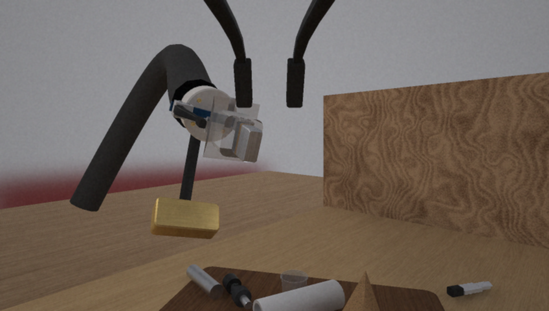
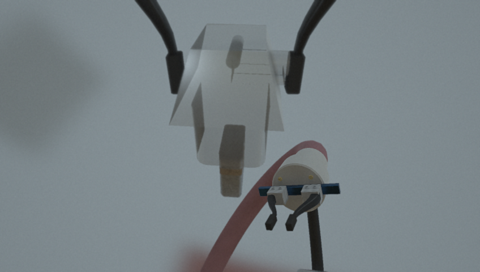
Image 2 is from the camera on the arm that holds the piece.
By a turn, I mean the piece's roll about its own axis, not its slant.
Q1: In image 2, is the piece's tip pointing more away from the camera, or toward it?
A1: away
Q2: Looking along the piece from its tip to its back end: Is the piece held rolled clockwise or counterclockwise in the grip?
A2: counterclockwise
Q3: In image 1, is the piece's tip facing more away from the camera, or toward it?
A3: toward
